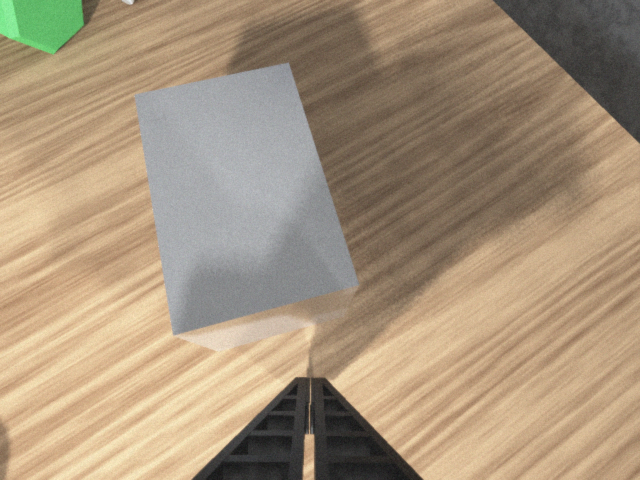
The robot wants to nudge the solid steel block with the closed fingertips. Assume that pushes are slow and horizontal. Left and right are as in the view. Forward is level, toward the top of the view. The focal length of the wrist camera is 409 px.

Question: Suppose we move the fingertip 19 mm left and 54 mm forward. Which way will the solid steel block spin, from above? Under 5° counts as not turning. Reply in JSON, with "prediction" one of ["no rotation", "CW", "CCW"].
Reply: {"prediction": "no rotation"}
